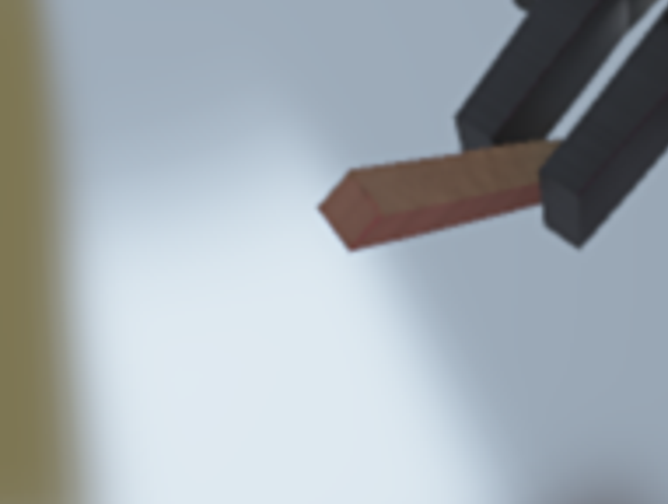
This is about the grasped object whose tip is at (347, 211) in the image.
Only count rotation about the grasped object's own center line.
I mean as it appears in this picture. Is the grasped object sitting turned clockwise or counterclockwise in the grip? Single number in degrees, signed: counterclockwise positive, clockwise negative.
-18.6
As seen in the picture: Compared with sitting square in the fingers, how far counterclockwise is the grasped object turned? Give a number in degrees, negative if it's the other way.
-18.6
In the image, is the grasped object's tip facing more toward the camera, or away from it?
Toward
